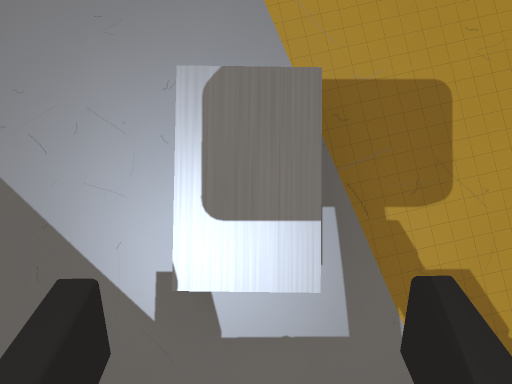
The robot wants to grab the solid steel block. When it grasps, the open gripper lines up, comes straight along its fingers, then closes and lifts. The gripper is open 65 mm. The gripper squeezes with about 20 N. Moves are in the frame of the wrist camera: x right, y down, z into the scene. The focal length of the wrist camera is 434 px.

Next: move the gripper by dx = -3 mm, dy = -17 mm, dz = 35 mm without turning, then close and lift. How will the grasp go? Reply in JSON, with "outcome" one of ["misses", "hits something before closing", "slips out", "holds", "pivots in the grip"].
{"outcome": "misses"}

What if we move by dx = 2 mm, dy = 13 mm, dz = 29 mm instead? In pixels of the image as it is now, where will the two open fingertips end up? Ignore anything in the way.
(149, 334) and (378, 332)
